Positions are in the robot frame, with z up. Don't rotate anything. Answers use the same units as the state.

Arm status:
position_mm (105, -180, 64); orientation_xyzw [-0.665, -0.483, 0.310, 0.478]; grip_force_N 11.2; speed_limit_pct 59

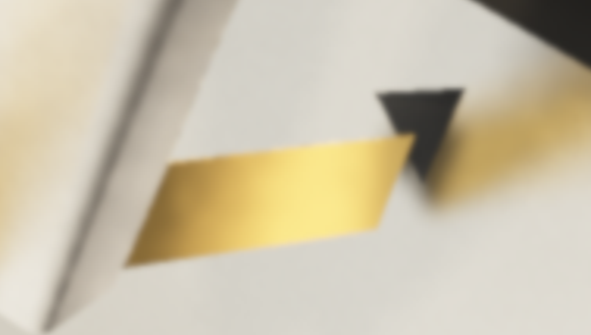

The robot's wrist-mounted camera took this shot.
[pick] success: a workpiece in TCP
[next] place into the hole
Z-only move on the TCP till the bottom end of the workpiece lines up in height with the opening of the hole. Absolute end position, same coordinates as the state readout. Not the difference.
(105, -180, 60)

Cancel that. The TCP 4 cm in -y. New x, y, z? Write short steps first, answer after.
Now at (105, -180, 64)
Move by (0, -40, 0)
x: 105 + 0 = 105
y: -180 - 40 = -220
z: 64 + 0 = 64
Final answer: (105, -220, 64)
